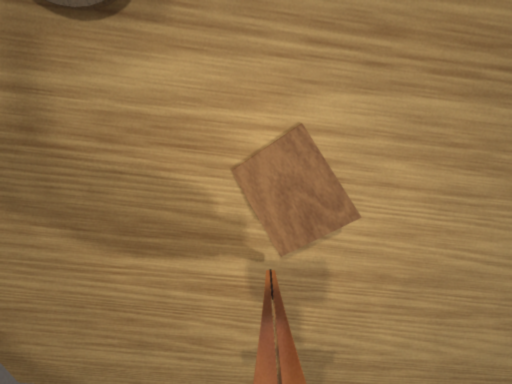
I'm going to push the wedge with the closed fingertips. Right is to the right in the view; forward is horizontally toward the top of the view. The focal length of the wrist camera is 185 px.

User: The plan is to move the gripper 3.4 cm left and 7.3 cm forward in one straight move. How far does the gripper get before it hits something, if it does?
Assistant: All the way
